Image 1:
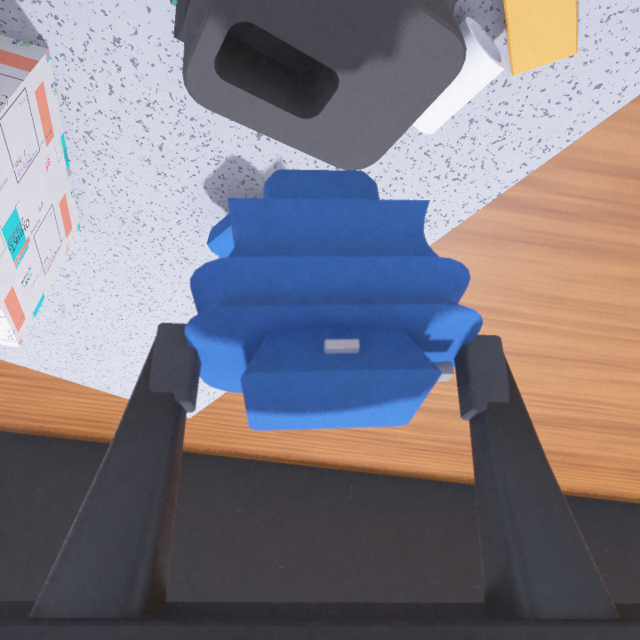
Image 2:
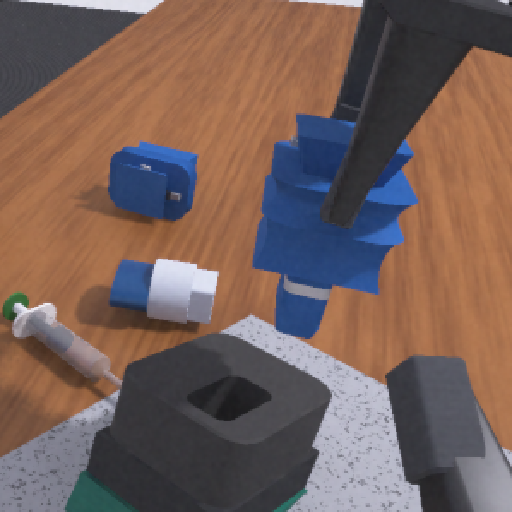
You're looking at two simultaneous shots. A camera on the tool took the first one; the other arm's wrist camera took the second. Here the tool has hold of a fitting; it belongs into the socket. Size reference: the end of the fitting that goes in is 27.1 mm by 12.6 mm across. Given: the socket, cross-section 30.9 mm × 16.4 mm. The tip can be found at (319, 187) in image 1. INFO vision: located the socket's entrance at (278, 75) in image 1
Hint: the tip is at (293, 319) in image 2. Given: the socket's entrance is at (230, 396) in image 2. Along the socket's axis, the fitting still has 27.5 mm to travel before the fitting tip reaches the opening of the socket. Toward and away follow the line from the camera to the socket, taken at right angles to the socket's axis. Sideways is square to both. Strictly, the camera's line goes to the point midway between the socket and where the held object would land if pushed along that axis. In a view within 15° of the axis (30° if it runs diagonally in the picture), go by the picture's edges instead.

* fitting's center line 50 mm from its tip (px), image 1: (333, 370)
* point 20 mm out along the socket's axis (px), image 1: (283, 129)
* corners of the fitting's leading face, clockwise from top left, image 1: (271, 169), (369, 170), (362, 203), (272, 202)
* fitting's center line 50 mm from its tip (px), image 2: (343, 158)
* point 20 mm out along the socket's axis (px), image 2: (248, 341)
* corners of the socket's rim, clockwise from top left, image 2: (180, 397), (235, 372), (277, 396), (224, 424)
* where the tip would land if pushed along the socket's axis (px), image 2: (266, 394)
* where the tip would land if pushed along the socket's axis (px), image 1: (309, 113)
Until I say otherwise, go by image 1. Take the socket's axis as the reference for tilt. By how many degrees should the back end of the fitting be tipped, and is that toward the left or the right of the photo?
2°, toward the right.
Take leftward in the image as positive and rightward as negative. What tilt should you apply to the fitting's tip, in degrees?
2°
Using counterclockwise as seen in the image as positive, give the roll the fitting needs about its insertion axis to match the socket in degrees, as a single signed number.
-30
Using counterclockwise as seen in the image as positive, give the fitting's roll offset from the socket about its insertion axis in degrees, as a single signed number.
30
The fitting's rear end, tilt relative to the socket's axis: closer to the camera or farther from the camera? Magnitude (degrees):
closer, 3 degrees
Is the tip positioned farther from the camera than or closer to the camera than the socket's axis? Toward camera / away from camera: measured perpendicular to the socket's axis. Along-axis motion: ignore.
farther
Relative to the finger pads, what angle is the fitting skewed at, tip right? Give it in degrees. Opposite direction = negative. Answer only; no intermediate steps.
-3
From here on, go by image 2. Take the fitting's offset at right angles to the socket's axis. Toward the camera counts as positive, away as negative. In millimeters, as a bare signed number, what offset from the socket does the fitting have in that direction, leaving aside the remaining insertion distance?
-9.7
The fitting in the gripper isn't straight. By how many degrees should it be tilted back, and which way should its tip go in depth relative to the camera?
3°, tip toward the camera
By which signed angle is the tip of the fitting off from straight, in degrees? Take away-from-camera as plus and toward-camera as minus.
+3°
